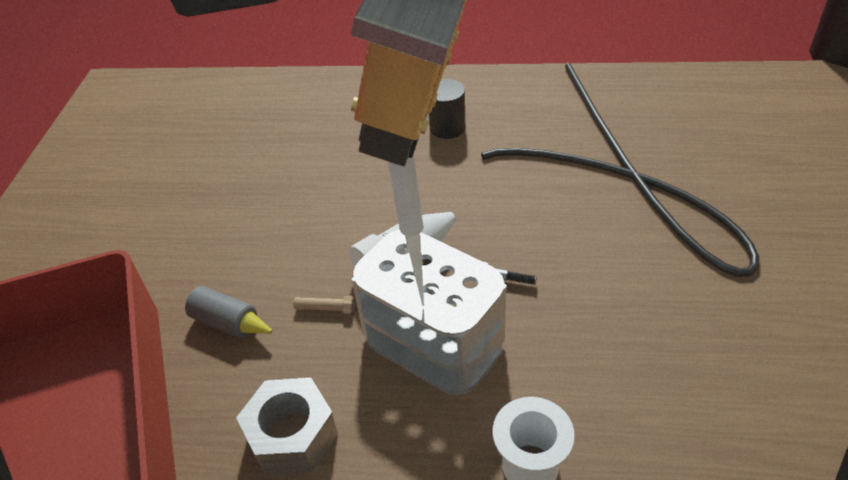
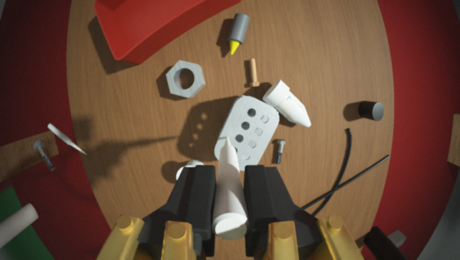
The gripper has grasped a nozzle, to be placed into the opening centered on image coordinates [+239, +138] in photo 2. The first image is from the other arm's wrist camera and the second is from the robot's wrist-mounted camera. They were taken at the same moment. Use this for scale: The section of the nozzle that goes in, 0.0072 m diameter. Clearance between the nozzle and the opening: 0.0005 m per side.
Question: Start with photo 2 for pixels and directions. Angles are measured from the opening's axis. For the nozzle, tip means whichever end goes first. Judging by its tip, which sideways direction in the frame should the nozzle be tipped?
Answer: Right
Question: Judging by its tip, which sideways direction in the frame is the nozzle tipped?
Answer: Left
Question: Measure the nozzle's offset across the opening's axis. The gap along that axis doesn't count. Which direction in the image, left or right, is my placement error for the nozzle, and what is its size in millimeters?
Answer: Left, 11 mm
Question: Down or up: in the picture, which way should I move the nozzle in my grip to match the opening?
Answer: down
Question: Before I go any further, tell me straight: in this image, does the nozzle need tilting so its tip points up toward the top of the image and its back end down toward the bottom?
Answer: Yes
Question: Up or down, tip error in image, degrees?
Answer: Down 3°
